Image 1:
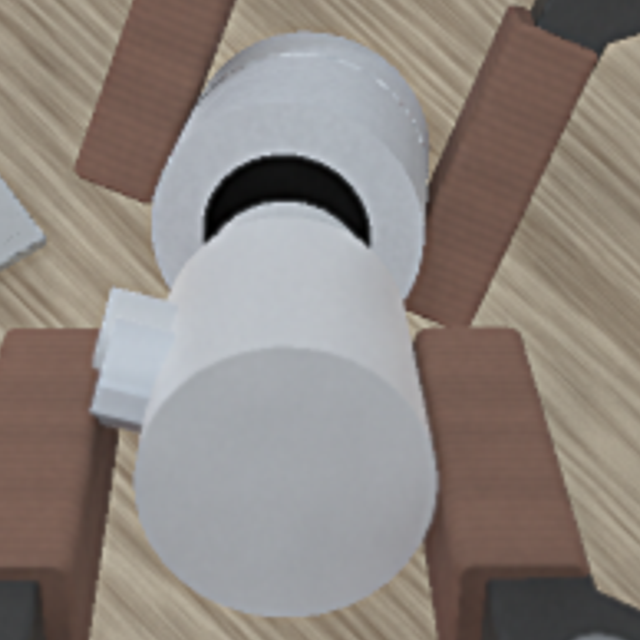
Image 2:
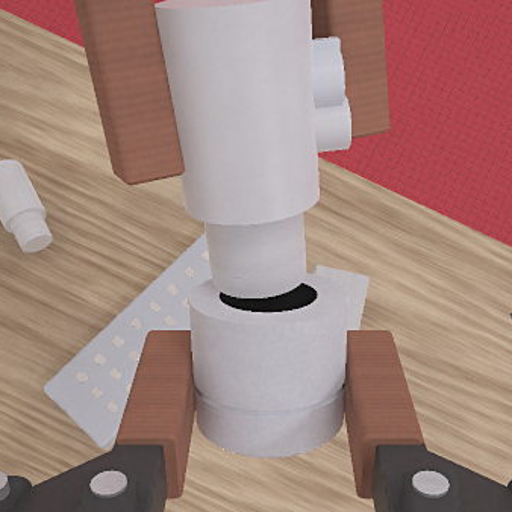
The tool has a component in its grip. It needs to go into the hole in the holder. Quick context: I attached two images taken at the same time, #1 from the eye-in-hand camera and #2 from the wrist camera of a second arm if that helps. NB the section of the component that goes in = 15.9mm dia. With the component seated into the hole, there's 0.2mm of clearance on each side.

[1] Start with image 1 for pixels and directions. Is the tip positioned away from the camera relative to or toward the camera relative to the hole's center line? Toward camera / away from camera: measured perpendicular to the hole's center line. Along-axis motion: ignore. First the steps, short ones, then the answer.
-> Image 1: tip at [284, 279], hole at [286, 234]
Image 2: tip at [259, 277], hole at [268, 294]
Let g be the gap along the axis, d the offset away from image 1's camera, and s the offset to the right in image 1
s ≈ 0.9 mm
In image 1 it looks 4.1 mm out along the axis: 0.41 g + 0.91 d - 0.01 s = 4.1
In image 2 it looks 2.8 mm out along the axis: 0.94 g + 0.34 d - 0.04 s = 2.8
Solving: g = 1.7 mm, d = 3.8 mm
So: away
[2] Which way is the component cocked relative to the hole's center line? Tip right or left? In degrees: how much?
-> 5 degrees left
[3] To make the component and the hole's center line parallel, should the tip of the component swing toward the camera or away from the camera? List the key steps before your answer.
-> Tip at [284, 279]
30 mm back along its center line: [285, 413]
If it were straight, that would be at [243, 441]
The difference has a component of 35.5 px toward the camera
At about 11.08 px/mm, that's 35.5 / 11.08 = 3.2 mm
Its rear end leans asin(3.2 / 30) = 6° that way, so its tip points away from the camera
So: toward
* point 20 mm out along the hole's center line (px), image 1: [260, 329]
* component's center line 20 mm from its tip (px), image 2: [247, 159]
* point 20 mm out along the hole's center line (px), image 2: [266, 170]
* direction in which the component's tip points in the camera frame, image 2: [0.08, 0.84, 0.53]
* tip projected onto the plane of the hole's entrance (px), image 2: [259, 287]
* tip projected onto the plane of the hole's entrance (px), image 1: [286, 272]
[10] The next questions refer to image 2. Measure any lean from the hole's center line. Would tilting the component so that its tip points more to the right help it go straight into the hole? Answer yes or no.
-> no
